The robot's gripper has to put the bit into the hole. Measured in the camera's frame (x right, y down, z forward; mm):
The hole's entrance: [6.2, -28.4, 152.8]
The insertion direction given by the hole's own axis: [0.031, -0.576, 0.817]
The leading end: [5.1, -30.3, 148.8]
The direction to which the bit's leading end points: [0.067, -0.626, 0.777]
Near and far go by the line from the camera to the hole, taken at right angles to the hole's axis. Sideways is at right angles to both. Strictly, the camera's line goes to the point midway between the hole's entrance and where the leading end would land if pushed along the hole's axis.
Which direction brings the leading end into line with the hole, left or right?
right
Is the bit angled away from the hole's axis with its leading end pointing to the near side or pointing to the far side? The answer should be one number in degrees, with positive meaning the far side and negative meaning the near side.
-4
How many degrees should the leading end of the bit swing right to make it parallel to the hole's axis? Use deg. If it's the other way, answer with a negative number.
-2
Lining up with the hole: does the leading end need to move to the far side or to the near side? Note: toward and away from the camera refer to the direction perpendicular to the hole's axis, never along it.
far side
